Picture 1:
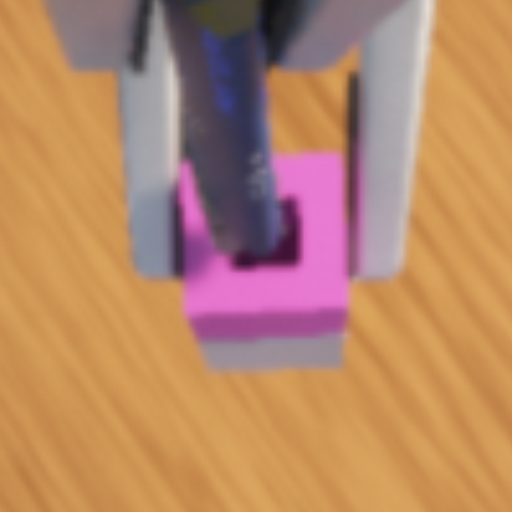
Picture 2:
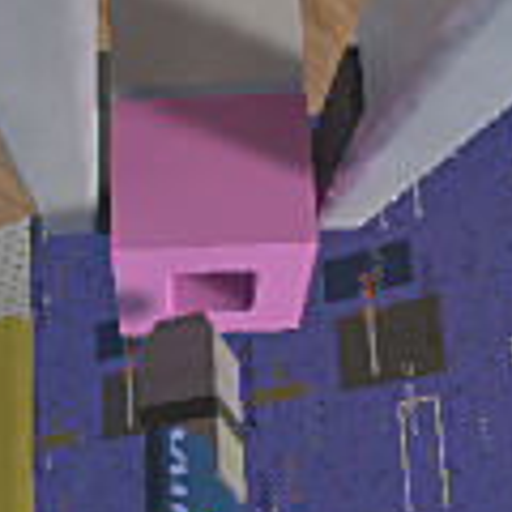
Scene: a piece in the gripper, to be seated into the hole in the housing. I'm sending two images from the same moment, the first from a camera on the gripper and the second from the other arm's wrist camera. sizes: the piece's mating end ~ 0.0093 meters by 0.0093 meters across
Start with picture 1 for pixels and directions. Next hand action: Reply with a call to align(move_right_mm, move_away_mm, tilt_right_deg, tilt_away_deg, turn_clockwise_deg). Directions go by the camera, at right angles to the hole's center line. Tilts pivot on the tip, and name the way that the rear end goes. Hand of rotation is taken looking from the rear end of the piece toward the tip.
align(2.9, -0.3, 0, -6, 19)
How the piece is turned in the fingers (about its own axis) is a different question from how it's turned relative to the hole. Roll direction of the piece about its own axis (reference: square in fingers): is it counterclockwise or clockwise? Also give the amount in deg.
18° counterclockwise
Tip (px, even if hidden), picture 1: (241, 225)
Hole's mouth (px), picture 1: (263, 233)
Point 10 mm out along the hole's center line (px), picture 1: (260, 212)
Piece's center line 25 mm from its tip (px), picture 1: (228, 148)
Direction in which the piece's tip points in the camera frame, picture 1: [0.19, 0.29, 0.94]
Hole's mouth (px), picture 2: (211, 292)
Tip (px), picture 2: (187, 327)
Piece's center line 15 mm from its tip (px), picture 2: (192, 443)
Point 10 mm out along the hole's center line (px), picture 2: (214, 371)
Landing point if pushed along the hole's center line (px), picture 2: (186, 293)
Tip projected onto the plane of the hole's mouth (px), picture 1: (242, 234)
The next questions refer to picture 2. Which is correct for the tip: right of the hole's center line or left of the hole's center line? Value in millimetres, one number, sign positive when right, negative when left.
-3
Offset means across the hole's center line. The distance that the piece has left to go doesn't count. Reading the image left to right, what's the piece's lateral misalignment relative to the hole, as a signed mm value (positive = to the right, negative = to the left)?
-3 mm
